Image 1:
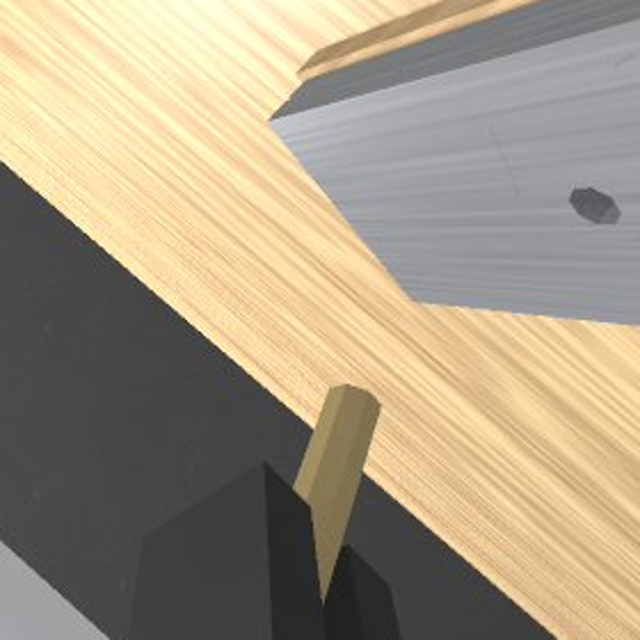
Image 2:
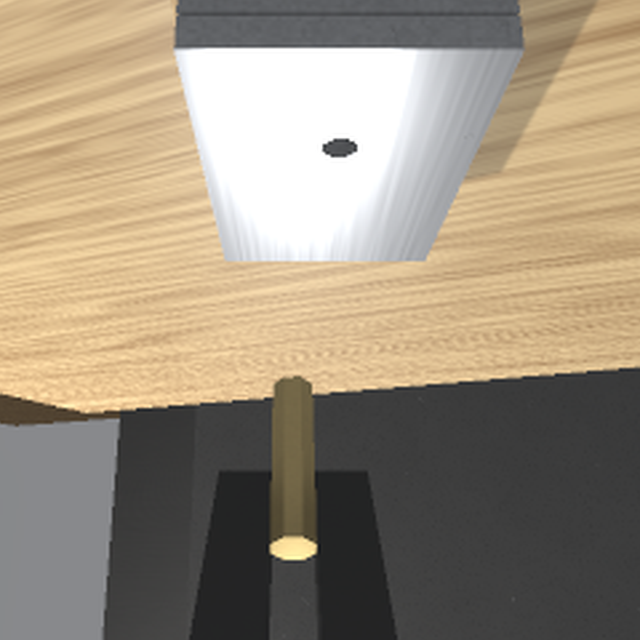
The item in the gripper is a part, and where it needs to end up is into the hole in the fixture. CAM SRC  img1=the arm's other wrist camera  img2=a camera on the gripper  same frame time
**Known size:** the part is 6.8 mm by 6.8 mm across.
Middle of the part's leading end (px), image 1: (353, 403)
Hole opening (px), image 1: (594, 206)
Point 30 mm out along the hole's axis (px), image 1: (482, 366)
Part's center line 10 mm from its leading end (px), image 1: (332, 469)
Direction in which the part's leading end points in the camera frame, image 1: [0.35, -0.64, 0.68]
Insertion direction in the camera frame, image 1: [0.63, -0.71, 0.31]
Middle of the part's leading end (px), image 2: (292, 388)
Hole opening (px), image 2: (339, 148)
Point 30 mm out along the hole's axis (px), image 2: (343, 299)
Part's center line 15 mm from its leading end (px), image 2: (293, 463)
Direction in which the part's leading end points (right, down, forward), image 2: [0.00, -0.69, 0.73]
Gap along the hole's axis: 44.8 mm
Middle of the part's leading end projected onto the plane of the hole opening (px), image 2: (292, 161)
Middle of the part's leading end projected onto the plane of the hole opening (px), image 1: (534, 163)

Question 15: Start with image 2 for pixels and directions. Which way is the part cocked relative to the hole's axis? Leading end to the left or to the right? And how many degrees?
1° left

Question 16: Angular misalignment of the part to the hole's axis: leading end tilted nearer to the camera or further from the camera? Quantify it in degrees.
27° further

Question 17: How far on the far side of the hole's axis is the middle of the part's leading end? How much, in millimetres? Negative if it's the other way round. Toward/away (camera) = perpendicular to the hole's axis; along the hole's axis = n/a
4.8

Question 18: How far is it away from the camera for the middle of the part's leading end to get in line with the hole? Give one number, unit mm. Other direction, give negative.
-4.8

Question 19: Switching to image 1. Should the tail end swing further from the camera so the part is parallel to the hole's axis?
Yes

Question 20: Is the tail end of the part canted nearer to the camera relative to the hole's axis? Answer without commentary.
Yes
